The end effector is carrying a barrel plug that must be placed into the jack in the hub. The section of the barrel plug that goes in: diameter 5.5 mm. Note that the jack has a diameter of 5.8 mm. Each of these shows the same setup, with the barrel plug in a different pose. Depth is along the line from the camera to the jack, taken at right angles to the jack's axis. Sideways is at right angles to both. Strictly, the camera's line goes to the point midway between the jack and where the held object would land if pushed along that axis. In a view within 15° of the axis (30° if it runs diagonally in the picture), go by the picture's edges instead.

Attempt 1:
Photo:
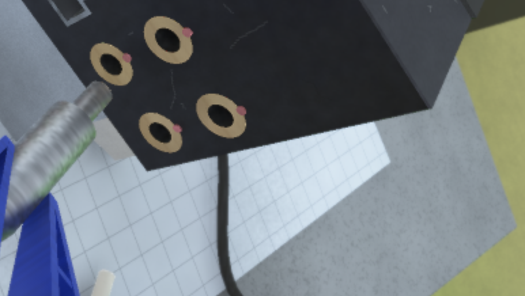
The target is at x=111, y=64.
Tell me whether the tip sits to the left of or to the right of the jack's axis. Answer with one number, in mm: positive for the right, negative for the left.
3
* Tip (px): x=103, y=89
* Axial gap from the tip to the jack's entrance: 9 mm

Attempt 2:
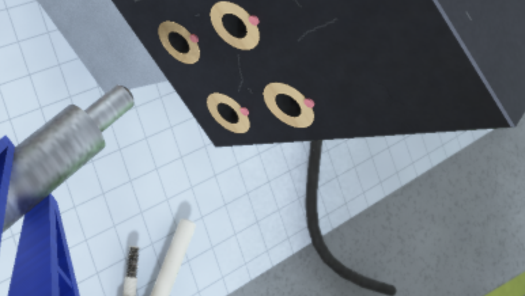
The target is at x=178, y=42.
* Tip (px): x=127, y=93
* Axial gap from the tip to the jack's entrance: 18 mm

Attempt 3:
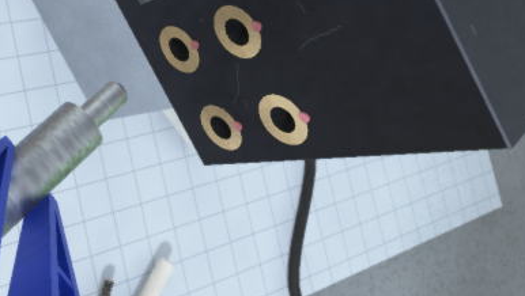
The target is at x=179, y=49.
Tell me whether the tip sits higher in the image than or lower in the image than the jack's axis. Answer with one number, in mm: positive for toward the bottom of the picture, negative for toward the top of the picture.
0
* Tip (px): x=119, y=89
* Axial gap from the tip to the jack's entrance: 17 mm

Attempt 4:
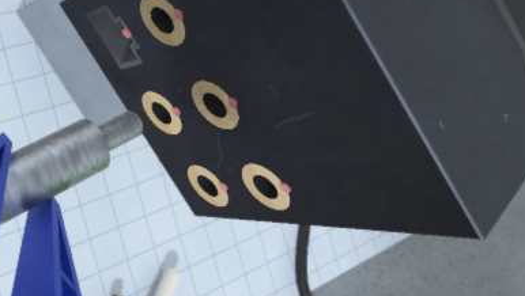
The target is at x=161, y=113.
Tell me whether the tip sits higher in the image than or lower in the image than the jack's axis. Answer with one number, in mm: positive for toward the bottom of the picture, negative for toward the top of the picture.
-2
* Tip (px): x=136, y=121
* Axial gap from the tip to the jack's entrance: 8 mm

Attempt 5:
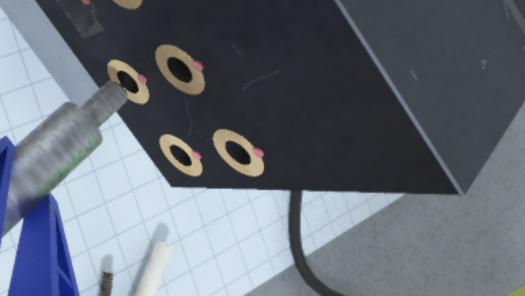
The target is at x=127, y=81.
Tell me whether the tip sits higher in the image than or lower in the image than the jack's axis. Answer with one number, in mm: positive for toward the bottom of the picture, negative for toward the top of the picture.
0
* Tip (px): x=119, y=89
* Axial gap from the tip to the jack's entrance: 3 mm

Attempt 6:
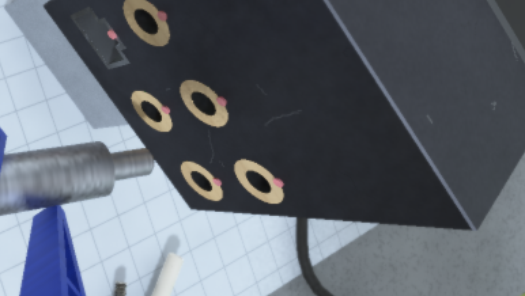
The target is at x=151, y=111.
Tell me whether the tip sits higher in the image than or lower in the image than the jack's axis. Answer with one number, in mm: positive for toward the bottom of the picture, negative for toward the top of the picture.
7
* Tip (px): x=149, y=161
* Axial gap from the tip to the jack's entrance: 9 mm

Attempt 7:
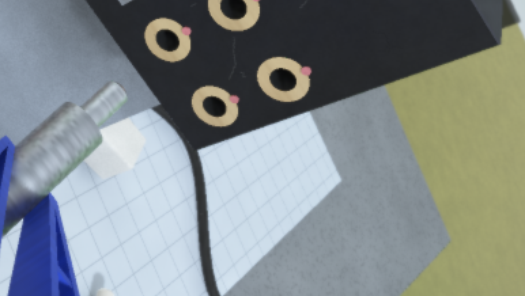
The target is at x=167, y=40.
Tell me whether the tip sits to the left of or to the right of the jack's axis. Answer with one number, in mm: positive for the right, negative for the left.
-1
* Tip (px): x=119, y=89
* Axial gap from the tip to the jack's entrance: 23 mm

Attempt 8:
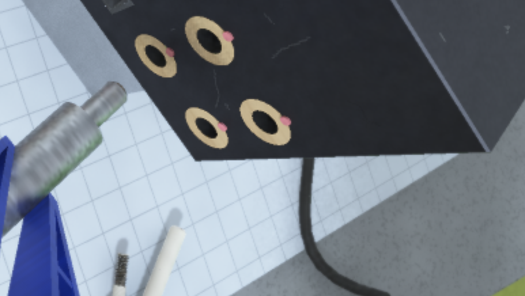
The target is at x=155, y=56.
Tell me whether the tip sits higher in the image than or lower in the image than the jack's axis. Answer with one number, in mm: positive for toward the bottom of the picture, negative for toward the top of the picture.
0
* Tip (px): x=119, y=89
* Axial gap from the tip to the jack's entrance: 11 mm
